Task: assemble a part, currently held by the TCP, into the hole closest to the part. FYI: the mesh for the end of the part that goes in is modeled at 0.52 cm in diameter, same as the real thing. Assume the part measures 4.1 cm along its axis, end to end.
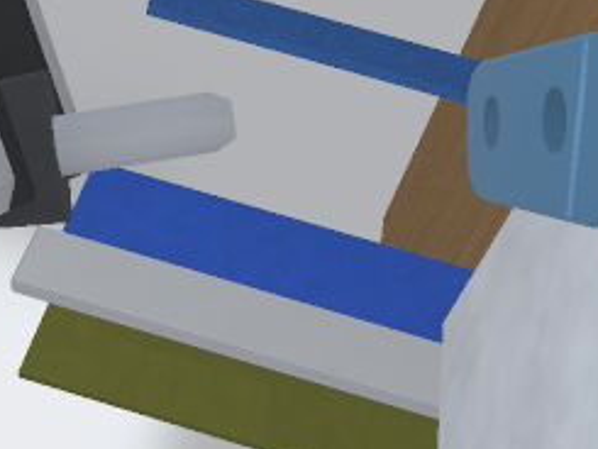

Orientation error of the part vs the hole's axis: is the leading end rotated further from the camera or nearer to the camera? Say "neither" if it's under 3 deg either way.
further
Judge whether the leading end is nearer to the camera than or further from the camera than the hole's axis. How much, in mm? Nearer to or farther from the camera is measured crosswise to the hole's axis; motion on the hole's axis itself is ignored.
3 mm further
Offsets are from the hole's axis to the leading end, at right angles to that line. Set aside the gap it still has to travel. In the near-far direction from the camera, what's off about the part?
It's too far from the camera.
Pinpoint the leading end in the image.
[232, 118]
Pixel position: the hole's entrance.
[554, 120]
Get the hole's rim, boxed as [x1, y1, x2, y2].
[542, 86, 566, 154]
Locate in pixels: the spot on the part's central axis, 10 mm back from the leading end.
[116, 137]
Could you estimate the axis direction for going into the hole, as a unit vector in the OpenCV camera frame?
[1.00, -0.01, -0.03]
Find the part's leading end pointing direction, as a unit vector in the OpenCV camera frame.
[0.99, -0.16, 0.06]
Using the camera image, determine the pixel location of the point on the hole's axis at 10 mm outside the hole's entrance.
[430, 121]
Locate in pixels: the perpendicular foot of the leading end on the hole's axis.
[232, 122]
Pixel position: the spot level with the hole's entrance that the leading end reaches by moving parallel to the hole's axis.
[539, 116]
